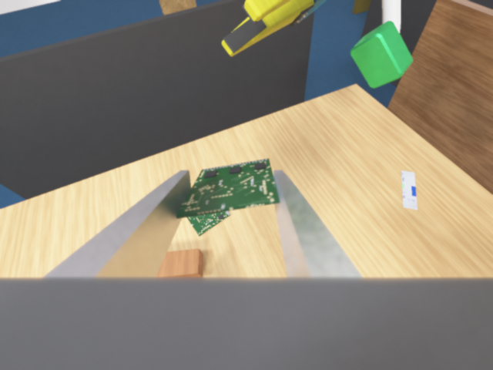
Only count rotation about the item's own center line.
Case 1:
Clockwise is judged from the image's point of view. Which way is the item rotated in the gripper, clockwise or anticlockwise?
anticlockwise
